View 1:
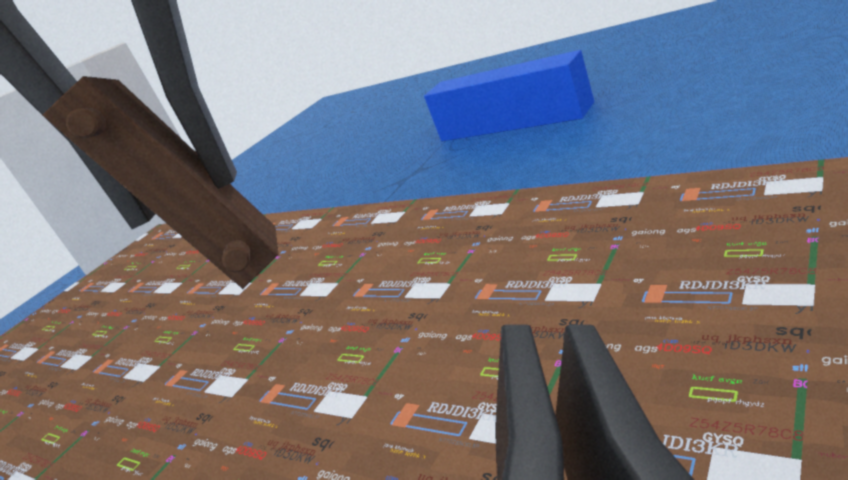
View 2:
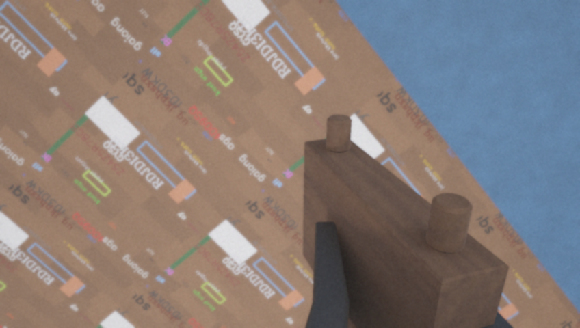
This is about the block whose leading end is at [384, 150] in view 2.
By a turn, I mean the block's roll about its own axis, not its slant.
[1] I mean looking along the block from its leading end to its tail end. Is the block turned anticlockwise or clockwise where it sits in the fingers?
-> Anticlockwise
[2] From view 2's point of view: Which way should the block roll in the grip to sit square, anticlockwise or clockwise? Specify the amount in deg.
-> 19° clockwise
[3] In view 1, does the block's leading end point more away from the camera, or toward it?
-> Toward
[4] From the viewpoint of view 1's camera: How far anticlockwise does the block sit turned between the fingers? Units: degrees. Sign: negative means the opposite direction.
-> +19
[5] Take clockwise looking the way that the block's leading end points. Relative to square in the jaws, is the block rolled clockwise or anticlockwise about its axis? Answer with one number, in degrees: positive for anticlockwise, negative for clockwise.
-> -19
